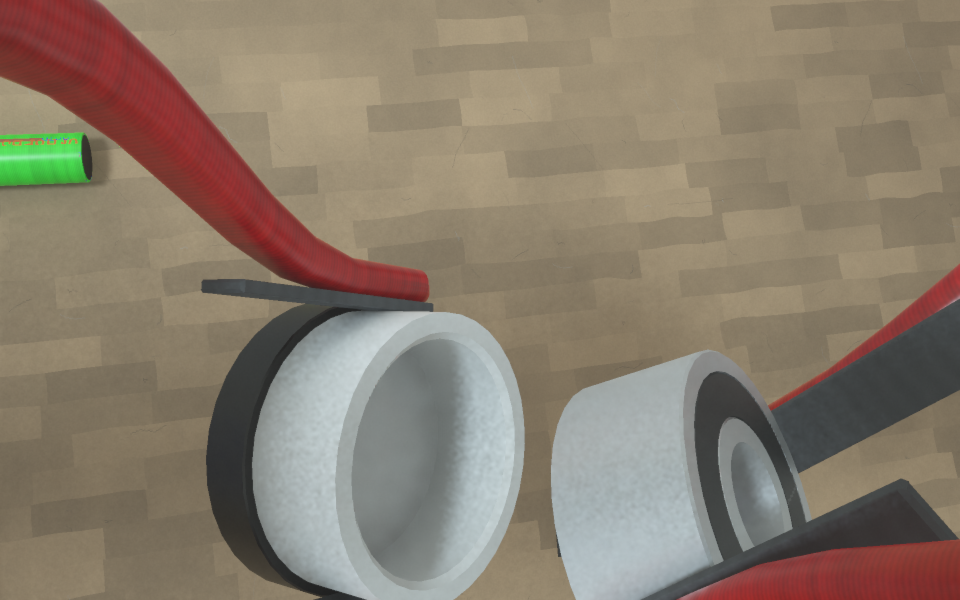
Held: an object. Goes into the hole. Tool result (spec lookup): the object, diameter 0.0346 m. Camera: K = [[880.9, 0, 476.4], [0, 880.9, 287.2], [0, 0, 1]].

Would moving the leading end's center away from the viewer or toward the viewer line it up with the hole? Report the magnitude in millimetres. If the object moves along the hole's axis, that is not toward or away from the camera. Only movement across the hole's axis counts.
away, 5 mm

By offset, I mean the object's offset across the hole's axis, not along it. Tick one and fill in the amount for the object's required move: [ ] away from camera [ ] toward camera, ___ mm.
Away from camera, 5 mm

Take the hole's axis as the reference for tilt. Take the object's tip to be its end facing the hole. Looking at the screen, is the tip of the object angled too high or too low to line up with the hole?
Too low

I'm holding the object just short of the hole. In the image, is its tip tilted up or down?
Down
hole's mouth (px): (442, 458)
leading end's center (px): (634, 528)
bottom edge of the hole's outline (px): (421, 582)
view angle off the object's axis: 63°
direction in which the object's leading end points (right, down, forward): [-0.78, 0.33, 0.53]
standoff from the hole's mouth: 34 mm
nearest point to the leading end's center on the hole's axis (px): (656, 491)
